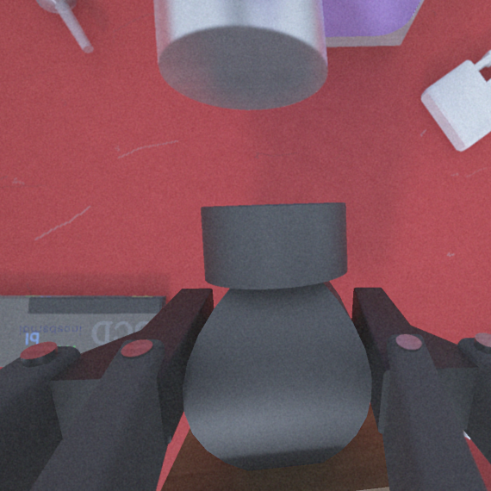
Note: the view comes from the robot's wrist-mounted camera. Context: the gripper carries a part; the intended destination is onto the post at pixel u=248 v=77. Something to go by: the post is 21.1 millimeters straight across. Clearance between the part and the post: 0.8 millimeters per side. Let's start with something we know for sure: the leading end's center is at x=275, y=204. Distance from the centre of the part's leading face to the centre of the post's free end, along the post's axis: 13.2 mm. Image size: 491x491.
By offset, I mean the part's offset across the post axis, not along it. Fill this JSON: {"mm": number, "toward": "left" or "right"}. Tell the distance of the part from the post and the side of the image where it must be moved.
{"mm": 3, "toward": "left"}
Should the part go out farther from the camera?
No
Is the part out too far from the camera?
Yes
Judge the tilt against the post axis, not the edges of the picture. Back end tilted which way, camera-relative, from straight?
Away from the camera.
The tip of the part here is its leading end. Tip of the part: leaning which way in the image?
Right
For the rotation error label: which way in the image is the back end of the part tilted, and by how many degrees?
Left, 2°
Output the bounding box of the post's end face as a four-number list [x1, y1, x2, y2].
[158, 25, 327, 110]
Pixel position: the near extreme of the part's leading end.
x=276, y=203
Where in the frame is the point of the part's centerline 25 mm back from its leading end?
x=280, y=313
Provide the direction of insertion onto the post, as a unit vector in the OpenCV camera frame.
[-0.08, -1.00, 0.03]
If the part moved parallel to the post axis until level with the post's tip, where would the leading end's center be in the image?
x=270, y=146
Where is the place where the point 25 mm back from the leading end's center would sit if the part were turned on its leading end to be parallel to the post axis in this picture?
x=284, y=316
